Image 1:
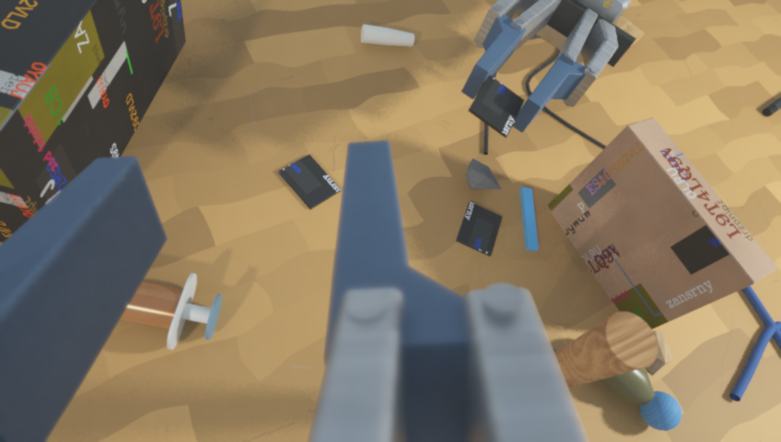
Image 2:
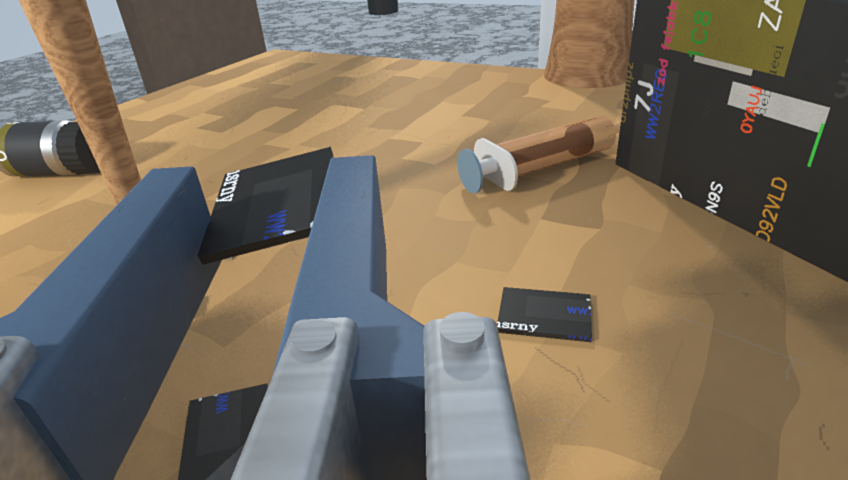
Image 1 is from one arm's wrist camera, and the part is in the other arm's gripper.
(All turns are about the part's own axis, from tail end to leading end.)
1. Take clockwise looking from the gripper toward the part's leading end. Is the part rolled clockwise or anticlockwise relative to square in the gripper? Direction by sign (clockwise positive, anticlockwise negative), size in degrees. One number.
-9
